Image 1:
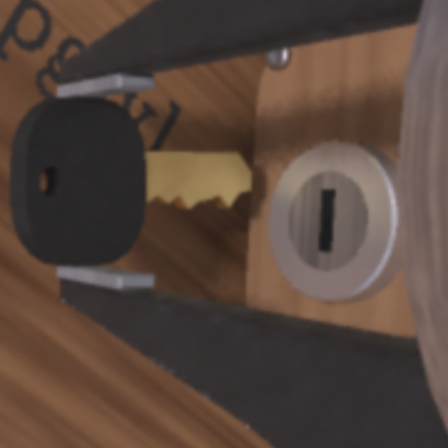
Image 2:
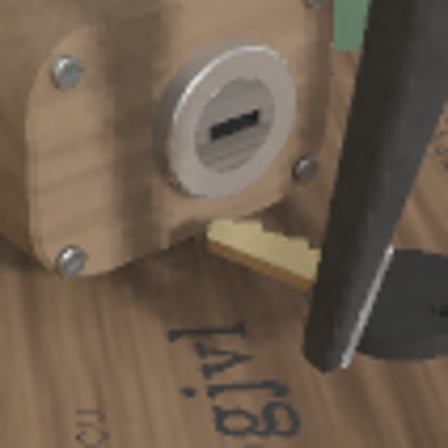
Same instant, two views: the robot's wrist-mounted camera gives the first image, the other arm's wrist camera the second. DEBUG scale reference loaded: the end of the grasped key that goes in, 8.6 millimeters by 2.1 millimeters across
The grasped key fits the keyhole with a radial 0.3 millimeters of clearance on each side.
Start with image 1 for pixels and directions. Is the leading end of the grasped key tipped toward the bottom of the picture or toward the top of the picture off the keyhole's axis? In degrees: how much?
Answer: Up, 4.4°
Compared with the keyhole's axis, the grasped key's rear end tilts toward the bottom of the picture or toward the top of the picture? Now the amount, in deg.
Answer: Down, 4.4°
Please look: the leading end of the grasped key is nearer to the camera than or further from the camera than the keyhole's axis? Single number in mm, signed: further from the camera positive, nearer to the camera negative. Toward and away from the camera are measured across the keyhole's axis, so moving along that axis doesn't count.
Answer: 13.8
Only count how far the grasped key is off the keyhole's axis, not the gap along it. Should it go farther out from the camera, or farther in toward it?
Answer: Farther in toward the camera, 13.8 mm.
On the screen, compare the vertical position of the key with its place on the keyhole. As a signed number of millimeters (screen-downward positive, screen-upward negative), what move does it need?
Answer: +4.5 mm
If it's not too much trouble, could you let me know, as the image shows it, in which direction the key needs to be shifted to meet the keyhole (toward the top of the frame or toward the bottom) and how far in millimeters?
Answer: Toward the bottom of the frame, 4.5 mm
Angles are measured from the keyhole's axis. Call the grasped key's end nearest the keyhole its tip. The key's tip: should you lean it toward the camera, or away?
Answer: toward
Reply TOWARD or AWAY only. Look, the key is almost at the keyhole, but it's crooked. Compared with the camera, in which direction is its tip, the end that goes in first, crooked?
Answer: AWAY
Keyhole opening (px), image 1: [327, 220]
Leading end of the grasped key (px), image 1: [245, 181]
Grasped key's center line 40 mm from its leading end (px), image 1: [57, 181]
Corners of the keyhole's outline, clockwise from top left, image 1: [321, 189], [336, 189], [332, 252], [318, 251]
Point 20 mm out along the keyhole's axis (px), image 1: [223, 210]
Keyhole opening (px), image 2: [234, 125]
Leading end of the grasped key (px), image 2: [215, 227]
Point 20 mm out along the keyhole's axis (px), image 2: [329, 183]
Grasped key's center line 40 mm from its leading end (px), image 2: [428, 313]
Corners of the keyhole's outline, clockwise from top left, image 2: [209, 126], [260, 108], [259, 124], [209, 142]
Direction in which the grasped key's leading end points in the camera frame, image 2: [-0.74, -0.31, 0.60]
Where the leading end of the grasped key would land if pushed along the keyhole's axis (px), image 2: [202, 218]
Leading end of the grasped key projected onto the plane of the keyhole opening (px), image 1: [260, 183]
